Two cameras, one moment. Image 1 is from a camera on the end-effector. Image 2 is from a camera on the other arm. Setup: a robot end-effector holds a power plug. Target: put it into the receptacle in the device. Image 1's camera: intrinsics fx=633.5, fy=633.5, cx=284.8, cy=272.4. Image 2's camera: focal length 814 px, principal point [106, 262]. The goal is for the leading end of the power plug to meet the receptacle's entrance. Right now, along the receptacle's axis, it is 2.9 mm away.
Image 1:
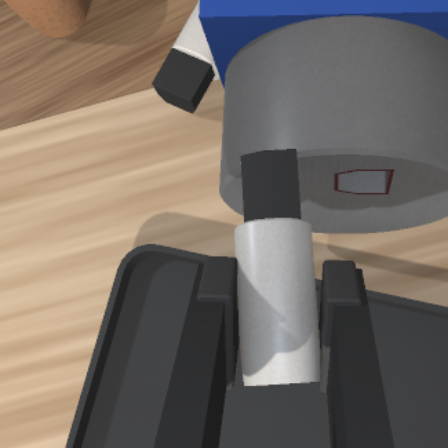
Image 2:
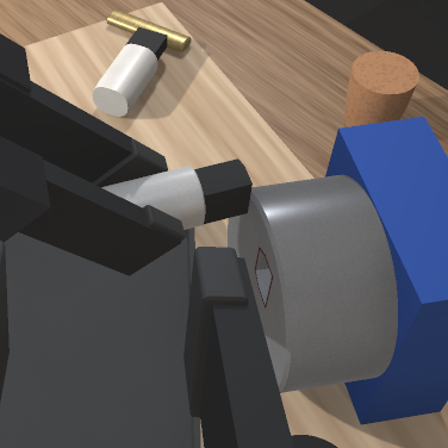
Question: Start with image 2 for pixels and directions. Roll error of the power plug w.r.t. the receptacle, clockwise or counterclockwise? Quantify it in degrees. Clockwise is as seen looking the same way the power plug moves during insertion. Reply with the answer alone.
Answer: Clockwise, 5°
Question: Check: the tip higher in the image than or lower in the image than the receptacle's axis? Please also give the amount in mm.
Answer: Higher, 32 mm
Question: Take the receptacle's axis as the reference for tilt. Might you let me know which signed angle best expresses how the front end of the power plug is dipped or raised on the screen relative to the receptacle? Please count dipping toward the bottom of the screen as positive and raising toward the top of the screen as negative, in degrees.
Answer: -6°
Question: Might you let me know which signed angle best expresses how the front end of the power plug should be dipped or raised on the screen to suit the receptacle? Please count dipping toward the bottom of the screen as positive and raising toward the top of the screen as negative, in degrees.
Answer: +6°
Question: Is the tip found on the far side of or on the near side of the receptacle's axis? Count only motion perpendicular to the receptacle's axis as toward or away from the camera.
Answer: Near side
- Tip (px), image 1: [268, 162]
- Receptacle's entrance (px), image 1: [362, 182]
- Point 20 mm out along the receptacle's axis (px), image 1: [362, 252]
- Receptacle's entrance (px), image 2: [263, 275]
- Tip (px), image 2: [243, 183]
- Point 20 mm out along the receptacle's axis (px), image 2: [206, 284]
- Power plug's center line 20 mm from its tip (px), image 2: [188, 197]
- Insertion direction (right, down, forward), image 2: [0.99, -0.15, 0.07]
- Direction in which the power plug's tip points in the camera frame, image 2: [0.97, -0.25, 0.08]
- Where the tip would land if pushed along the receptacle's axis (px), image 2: [252, 182]
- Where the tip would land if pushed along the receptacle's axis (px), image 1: [269, 151]
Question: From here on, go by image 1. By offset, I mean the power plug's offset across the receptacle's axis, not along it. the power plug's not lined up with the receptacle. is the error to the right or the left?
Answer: to the left
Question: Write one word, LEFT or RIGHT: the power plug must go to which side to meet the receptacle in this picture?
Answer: RIGHT
